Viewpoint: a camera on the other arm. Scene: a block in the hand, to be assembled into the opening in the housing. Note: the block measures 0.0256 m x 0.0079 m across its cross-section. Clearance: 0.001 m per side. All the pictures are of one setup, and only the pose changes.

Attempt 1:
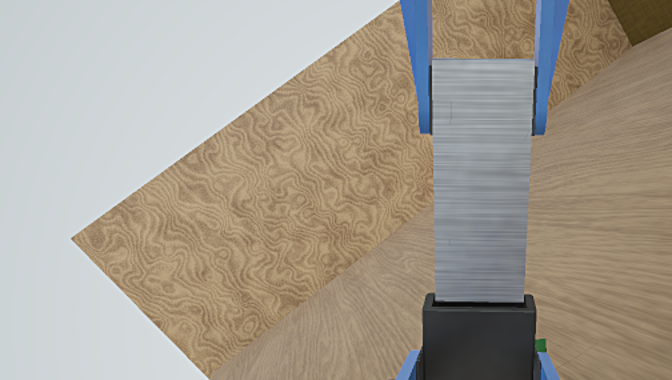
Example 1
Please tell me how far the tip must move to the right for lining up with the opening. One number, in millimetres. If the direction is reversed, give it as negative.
0.0
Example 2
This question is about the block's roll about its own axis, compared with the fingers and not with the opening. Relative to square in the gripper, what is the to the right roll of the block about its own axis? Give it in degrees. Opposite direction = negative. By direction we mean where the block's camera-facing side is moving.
0.0
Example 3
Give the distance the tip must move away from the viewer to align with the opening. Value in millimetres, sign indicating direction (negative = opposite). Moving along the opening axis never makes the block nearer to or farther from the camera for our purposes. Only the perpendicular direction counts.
0.0

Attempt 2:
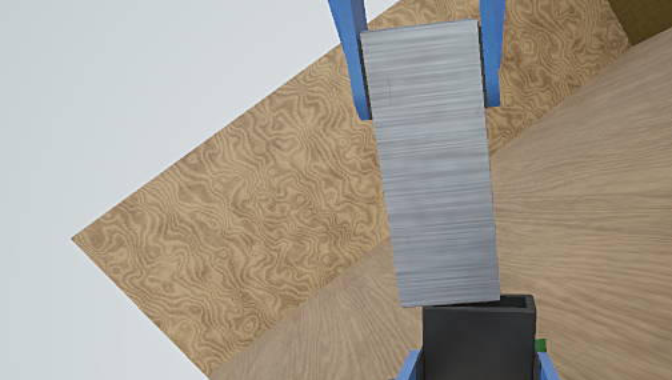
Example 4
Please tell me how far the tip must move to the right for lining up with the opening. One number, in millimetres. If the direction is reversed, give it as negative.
+7.7
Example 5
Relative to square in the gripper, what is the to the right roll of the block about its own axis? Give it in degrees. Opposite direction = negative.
0.0
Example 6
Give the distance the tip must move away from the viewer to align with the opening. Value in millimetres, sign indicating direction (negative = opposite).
+18.2

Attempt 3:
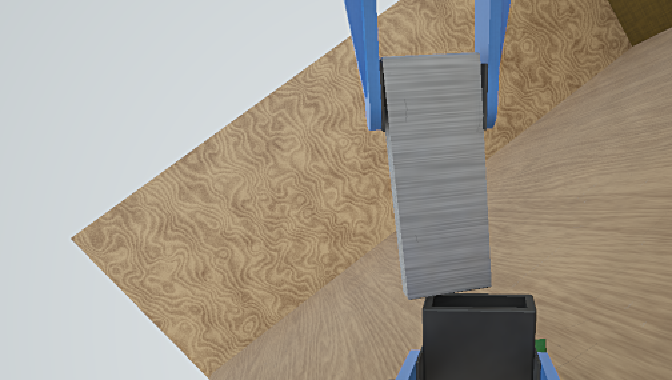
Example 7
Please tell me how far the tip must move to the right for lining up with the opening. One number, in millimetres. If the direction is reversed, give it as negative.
+9.6
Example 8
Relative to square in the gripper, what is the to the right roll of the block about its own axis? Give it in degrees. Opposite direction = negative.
+2.4
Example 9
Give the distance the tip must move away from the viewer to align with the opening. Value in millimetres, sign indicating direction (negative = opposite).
-3.9

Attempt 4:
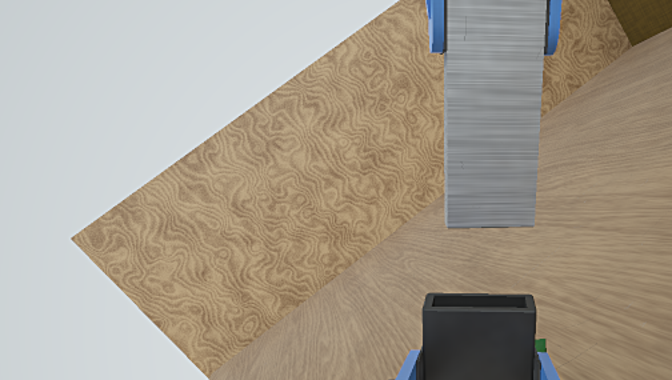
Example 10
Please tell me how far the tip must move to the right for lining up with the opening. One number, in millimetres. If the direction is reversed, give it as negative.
-2.4
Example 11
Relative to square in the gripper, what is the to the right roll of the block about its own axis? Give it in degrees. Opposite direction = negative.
0.0
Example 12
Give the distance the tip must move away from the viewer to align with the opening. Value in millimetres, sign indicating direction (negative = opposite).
-7.9

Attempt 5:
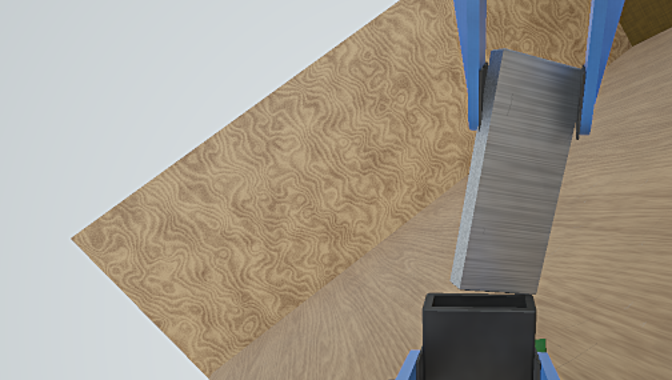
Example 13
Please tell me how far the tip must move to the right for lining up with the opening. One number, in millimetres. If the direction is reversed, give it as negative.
-4.1
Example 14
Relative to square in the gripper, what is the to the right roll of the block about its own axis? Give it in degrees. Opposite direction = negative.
+30.3
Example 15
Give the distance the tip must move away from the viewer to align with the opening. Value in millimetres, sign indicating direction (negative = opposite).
-4.6

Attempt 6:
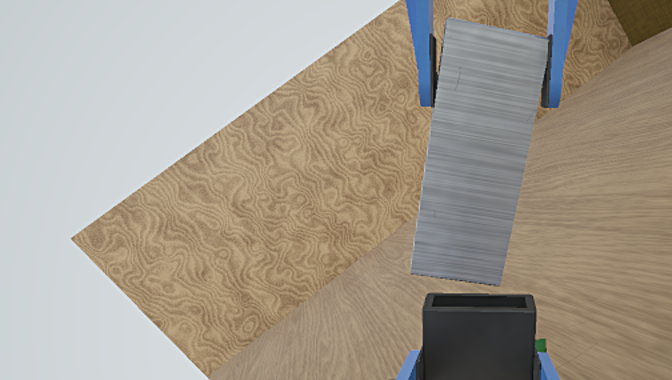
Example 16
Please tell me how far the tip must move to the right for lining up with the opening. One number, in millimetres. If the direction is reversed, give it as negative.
+7.3
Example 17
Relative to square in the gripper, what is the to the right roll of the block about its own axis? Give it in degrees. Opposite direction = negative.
+7.0
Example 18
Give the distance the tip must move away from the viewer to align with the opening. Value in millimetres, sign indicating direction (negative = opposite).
+2.6

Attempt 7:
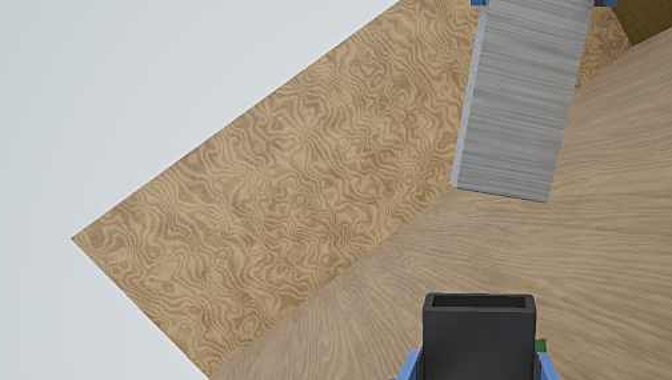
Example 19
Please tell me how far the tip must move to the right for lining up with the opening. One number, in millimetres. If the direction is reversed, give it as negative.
-4.7
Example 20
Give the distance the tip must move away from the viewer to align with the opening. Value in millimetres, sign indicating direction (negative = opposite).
+3.6

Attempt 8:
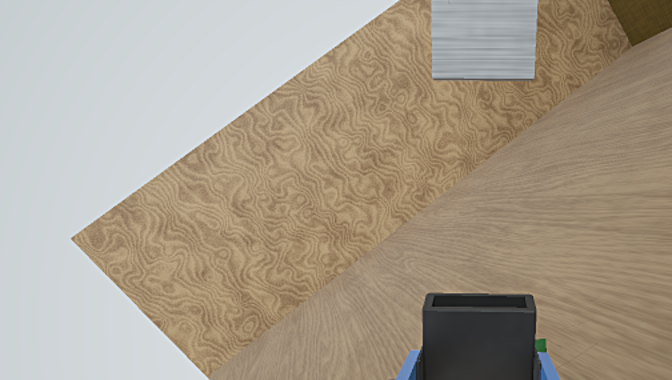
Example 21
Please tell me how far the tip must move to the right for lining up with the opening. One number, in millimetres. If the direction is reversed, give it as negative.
0.0
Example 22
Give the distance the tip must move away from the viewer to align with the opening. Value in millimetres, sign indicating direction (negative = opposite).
-0.3
